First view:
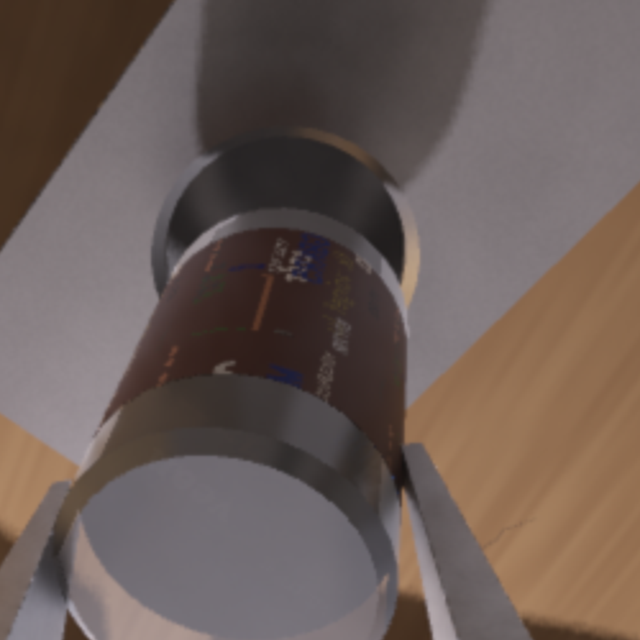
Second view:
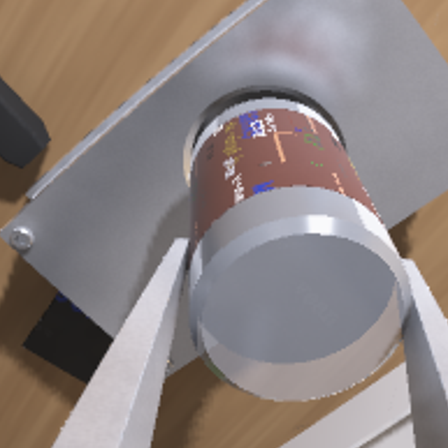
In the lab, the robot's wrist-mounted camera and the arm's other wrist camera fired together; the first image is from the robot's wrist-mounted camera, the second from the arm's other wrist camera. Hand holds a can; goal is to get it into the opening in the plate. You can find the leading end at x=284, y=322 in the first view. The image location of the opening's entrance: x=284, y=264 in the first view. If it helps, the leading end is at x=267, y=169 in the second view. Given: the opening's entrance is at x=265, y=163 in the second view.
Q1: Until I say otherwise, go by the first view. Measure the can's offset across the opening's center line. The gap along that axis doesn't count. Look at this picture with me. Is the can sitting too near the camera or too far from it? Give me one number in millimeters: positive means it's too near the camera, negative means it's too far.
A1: -4.2 mm
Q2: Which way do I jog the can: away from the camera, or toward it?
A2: toward
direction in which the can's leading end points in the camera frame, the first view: [0.14, -0.58, 0.80]
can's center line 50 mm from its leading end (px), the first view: x=239, y=507
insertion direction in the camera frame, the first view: [0.05, -0.56, 0.83]
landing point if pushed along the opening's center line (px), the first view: x=286, y=289
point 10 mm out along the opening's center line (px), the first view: x=283, y=287
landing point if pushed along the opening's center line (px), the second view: x=267, y=148
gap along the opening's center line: 13.5 mm
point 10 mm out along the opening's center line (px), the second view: x=264, y=178
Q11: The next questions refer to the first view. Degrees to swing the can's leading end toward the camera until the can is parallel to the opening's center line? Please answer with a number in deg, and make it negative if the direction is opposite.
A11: -2
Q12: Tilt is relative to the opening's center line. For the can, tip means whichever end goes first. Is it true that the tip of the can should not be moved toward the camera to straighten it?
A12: Yes
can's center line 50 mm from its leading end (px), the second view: x=292, y=275
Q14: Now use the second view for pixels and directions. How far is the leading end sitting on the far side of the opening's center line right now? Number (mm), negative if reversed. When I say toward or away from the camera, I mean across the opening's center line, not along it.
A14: -4.2
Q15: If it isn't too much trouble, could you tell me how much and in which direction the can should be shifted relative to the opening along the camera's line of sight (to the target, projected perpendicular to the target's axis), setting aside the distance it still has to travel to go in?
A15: 4.2 mm away from the camera
